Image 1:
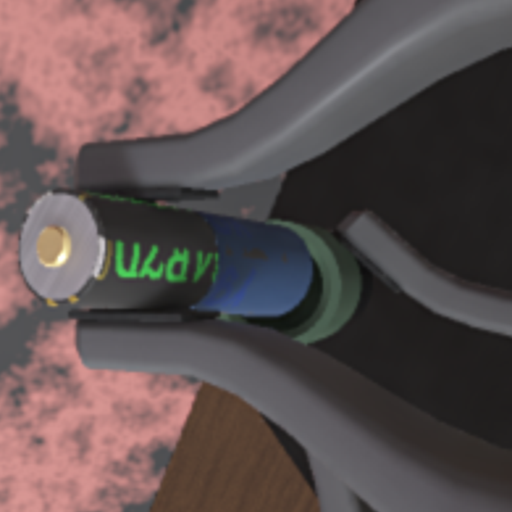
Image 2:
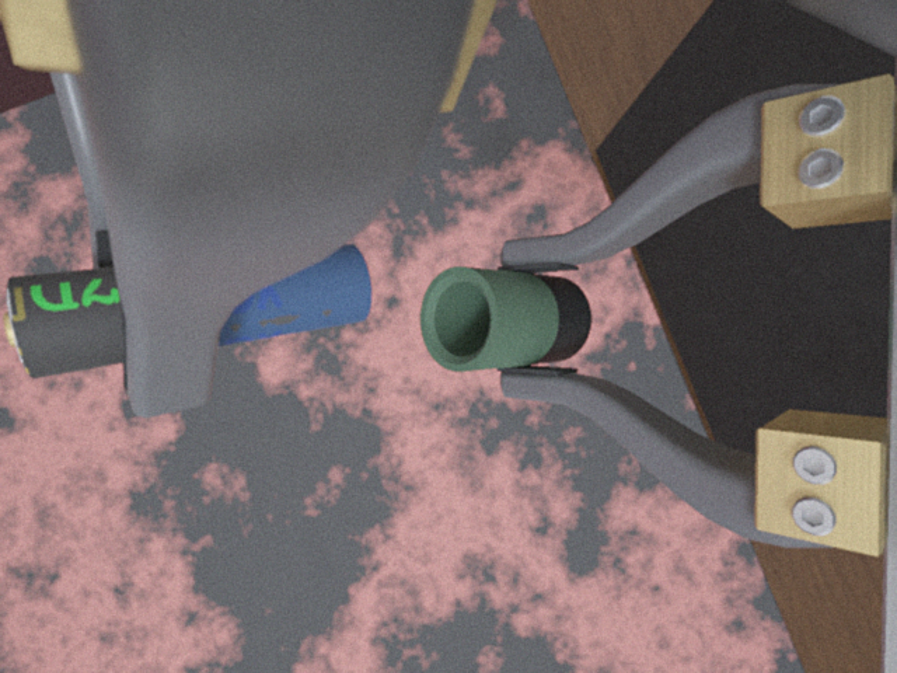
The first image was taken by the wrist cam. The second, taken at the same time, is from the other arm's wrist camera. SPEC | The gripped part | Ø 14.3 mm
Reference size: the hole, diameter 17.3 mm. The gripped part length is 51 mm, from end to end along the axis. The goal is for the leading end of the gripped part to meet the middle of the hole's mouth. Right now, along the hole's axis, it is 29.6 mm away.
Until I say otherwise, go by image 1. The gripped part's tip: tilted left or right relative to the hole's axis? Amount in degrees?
right, 17.5 degrees
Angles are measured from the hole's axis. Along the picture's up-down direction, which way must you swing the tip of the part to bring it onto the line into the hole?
Upward
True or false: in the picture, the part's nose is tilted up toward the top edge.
False
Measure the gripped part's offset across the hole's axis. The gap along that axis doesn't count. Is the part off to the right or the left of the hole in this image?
The right
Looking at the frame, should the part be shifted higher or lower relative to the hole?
Lower
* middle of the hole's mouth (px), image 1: [273, 286]
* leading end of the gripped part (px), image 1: [271, 270]
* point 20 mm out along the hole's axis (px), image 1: [246, 288]
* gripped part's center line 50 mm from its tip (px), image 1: [57, 246]
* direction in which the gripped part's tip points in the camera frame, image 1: [0.71, 0.03, 0.71]
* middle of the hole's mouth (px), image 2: [456, 319]
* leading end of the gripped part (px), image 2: [357, 282]
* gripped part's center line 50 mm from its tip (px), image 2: [19, 328]
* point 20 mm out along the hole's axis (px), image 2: [388, 319]
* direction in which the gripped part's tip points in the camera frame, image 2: [0.85, -0.18, 0.50]
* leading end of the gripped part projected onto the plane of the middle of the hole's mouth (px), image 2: [464, 289]
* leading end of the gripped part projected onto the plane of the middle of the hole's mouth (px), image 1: [309, 268]
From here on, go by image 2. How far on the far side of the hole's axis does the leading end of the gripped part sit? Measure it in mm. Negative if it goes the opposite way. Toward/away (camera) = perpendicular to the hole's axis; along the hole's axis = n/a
-2
